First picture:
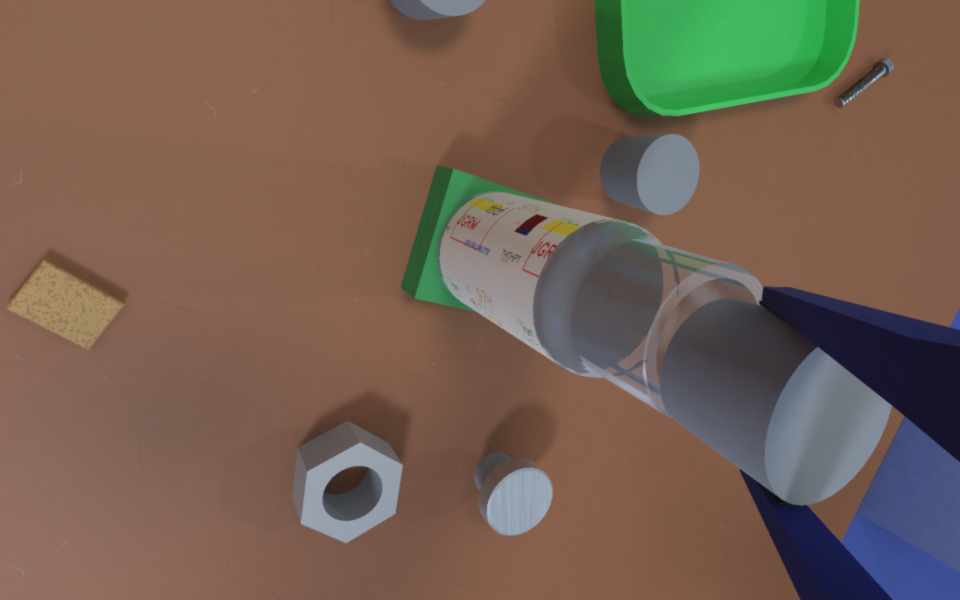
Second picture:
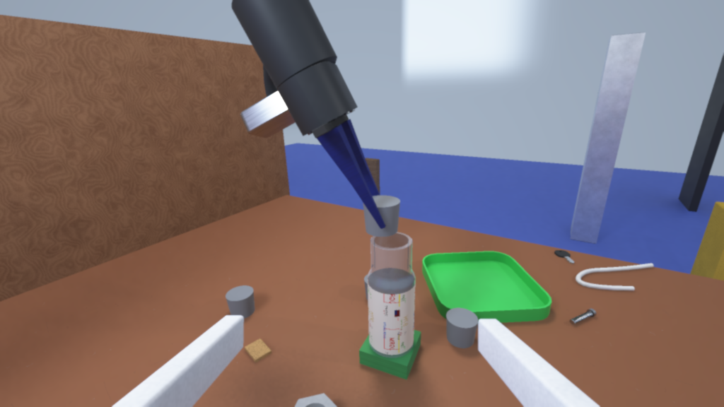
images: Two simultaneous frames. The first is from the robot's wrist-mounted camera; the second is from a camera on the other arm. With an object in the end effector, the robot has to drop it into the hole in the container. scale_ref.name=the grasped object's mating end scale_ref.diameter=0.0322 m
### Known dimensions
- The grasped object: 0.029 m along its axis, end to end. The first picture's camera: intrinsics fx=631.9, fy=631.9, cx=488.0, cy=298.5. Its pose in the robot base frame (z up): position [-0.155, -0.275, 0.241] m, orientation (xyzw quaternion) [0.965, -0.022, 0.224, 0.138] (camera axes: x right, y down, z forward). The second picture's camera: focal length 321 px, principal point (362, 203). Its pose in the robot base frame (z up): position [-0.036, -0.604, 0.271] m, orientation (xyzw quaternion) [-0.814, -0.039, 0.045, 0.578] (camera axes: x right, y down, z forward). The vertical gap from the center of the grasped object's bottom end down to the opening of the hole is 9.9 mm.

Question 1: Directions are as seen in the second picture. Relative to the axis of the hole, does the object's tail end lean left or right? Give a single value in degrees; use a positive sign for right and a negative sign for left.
0
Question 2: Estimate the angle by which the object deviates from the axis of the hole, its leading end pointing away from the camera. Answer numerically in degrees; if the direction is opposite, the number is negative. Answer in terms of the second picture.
0
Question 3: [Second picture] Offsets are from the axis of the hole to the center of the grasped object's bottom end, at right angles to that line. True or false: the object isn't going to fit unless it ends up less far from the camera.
True
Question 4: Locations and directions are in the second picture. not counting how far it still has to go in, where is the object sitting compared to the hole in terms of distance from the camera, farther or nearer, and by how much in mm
farther, 0.6 mm
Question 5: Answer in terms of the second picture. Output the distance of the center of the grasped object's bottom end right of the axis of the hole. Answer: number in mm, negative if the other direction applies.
-9.1
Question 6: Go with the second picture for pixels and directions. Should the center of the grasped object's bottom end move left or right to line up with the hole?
right
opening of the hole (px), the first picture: (710, 345)
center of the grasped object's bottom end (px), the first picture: (713, 364)
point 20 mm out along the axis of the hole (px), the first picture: (780, 375)
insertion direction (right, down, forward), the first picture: [-0.44, -0.26, 0.86]
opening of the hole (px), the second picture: (391, 239)
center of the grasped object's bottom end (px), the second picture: (381, 230)
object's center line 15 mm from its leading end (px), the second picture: (381, 215)
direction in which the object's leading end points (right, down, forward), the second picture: [0.03, 0.94, 0.33]
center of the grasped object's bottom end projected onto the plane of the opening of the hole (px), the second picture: (381, 239)
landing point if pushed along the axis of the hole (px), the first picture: (681, 349)
